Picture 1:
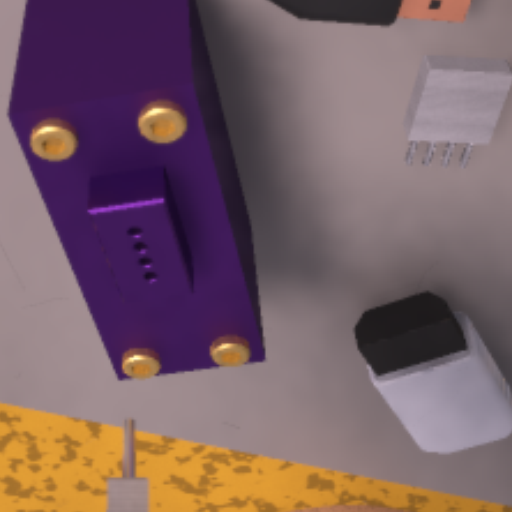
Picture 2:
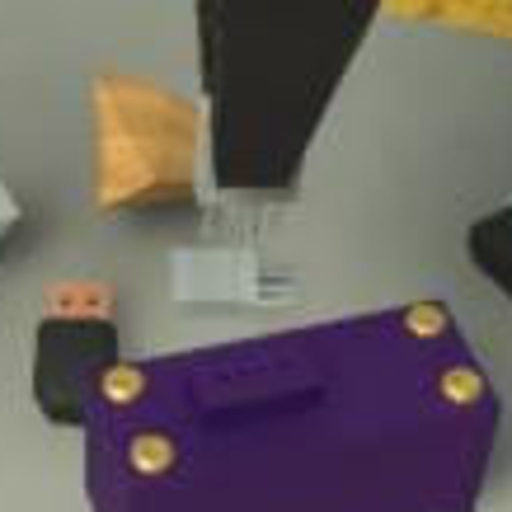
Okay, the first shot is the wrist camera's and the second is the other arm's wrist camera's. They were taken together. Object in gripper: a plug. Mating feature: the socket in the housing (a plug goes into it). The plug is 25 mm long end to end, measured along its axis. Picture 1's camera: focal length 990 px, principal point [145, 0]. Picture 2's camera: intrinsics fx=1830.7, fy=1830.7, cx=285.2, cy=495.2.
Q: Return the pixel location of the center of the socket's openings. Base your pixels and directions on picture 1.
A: [142, 255]
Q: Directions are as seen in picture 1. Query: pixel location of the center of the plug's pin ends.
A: [129, 444]
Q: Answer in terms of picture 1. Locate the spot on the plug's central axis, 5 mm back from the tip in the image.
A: [129, 486]
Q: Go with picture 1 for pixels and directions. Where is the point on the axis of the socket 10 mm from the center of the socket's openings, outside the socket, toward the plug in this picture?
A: [142, 311]
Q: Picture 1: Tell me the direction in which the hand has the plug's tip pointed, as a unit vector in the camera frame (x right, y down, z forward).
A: [0.00, -0.61, 0.79]
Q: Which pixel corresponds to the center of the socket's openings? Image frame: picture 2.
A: [254, 368]
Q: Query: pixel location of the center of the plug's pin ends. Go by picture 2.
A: [241, 231]
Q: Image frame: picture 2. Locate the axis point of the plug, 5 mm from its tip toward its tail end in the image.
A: [244, 207]
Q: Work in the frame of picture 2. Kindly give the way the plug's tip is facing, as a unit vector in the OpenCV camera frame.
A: [-0.11, 0.62, 0.77]
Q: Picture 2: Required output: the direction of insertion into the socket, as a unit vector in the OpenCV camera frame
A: [-0.08, 0.62, 0.78]
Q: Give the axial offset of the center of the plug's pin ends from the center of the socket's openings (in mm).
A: 32.6
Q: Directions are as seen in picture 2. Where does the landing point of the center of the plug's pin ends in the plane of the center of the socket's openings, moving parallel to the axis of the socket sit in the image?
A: [228, 376]
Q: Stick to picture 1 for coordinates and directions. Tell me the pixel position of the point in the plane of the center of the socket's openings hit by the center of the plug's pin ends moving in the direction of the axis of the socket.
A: [133, 235]
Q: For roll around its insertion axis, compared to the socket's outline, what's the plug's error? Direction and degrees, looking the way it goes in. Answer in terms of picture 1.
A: Clockwise 13°
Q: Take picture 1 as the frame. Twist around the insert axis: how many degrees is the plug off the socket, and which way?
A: 13°, clockwise
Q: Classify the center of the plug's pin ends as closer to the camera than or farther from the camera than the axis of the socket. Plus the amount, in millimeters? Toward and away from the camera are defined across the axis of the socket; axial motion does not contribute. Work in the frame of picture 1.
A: 4.5 mm closer
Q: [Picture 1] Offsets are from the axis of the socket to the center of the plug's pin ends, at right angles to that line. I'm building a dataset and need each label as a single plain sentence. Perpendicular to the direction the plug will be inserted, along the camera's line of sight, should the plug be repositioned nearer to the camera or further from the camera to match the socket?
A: It should be repositioned further from the camera.
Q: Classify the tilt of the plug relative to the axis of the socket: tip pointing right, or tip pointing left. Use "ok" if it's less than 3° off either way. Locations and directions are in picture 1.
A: ok
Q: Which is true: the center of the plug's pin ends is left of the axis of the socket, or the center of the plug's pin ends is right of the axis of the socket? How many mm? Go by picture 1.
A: 1.5 mm left
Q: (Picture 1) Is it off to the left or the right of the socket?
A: left
